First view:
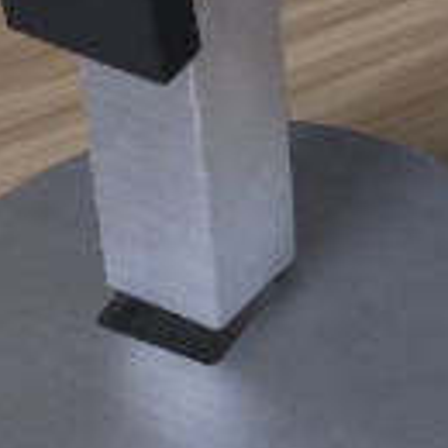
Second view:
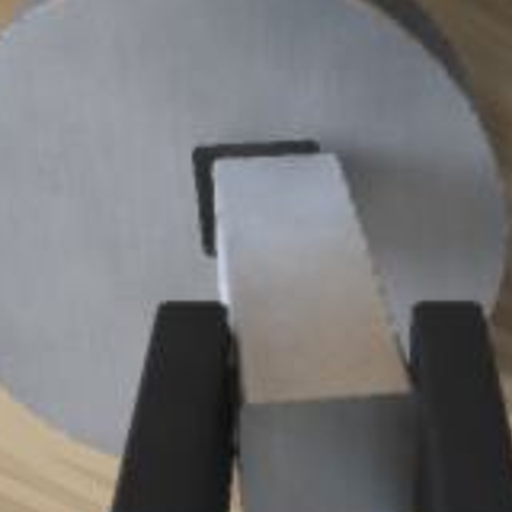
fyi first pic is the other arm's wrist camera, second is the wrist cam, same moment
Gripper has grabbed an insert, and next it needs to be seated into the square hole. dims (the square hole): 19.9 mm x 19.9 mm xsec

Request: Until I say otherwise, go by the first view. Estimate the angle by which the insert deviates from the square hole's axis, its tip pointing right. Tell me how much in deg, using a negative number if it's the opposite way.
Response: -5

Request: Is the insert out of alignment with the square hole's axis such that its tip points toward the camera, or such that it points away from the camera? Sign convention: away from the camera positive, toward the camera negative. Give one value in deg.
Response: -6

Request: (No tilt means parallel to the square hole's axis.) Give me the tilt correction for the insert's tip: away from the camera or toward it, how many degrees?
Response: Away from the camera, 6°

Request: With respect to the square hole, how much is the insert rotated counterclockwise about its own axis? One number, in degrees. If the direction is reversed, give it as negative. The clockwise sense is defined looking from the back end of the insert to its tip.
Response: -3

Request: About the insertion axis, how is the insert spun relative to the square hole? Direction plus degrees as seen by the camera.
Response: CW 3°
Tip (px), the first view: (202, 267)
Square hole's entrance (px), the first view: (191, 296)
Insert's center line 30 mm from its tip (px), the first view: (183, 85)
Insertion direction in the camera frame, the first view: [0.08, 0.62, 0.78]
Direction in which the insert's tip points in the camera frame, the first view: [0.02, 0.70, 0.71]
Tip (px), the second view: (277, 212)
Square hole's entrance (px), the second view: (260, 200)
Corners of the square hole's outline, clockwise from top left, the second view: (190, 146), (319, 139), (326, 251), (203, 257)
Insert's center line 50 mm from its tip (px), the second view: (316, 403)
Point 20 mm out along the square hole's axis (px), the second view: (253, 263)
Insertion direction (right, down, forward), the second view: [0.00, -0.45, 0.89]
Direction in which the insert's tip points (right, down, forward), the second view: [-0.12, -0.44, 0.89]
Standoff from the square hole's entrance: 3.4 mm
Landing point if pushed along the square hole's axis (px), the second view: (277, 202)
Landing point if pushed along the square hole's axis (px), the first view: (205, 284)
